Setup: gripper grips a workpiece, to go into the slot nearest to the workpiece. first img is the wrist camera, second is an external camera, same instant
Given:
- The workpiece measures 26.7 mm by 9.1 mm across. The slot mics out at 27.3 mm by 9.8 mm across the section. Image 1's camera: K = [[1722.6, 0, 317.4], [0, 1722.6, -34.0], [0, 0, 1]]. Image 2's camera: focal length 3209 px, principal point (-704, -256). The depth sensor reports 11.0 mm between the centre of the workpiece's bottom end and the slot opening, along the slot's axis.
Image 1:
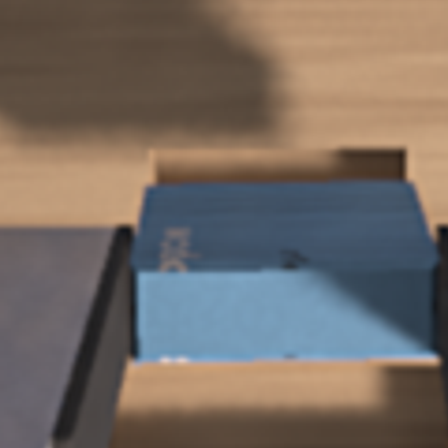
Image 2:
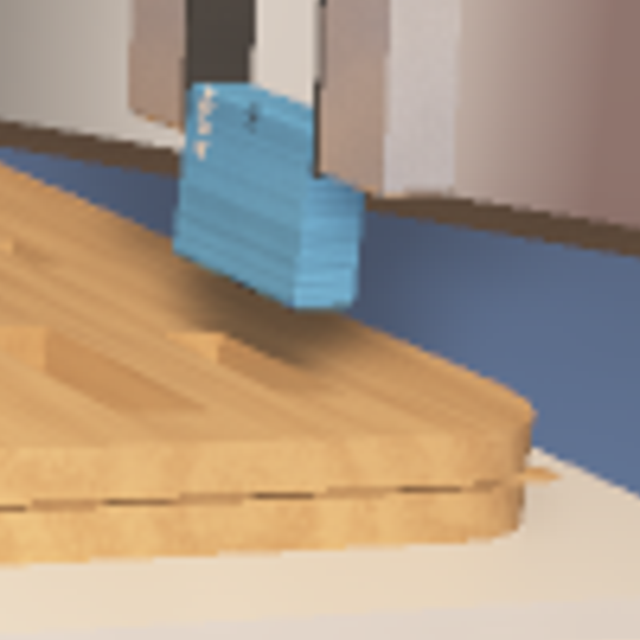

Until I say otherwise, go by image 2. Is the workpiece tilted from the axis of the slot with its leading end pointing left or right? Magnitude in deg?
0 degrees
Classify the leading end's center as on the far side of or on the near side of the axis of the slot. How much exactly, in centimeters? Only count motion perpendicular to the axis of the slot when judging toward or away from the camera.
Far side, 0.01 cm
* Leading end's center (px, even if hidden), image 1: (280, 224)
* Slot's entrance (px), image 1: (279, 193)
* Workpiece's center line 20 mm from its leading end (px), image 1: (284, 295)
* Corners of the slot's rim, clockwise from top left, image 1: (149, 150), (407, 147), (407, 236), (151, 239)
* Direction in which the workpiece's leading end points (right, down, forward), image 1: [-0.04, -0.17, 0.98]
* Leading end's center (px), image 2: (260, 282)
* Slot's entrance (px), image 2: (250, 362)
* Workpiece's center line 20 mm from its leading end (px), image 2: (276, 135)
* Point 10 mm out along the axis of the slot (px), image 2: (258, 289)
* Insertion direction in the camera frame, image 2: [-0.08, 0.99, 0.09]
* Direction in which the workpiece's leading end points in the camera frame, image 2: [-0.08, 0.99, 0.10]
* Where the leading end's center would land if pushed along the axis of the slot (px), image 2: (251, 362)
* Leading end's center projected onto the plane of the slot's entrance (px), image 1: (279, 192)
